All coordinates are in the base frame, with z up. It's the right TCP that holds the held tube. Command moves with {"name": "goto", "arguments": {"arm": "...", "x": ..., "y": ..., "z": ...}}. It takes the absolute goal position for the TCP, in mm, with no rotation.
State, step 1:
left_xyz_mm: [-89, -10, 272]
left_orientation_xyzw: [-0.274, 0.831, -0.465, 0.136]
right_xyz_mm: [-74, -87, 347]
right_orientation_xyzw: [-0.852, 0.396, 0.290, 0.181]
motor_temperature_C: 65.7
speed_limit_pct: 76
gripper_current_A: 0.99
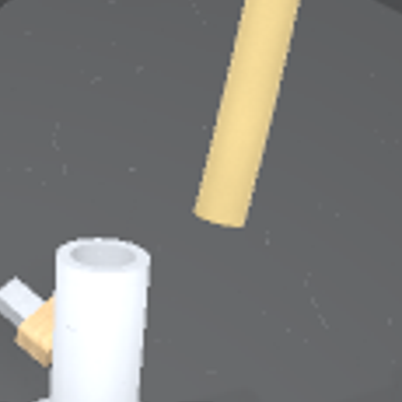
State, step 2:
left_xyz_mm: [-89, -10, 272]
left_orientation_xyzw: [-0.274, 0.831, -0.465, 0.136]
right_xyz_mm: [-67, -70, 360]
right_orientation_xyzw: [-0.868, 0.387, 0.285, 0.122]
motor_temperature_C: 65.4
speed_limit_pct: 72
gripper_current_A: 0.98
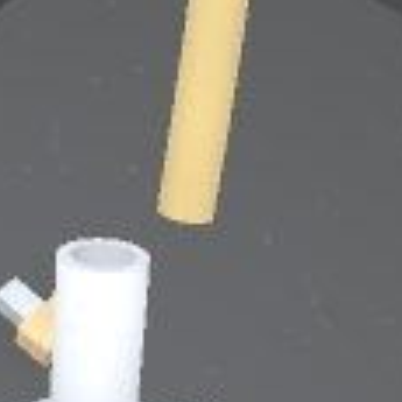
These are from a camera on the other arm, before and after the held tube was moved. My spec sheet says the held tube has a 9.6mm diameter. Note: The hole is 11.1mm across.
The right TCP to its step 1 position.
{"name": "goto", "arguments": {"arm": "right", "x": -74, "y": -87, "z": 347}}
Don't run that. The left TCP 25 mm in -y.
{"name": "goto", "arguments": {"arm": "left", "x": -89, "y": -35, "z": 272}}
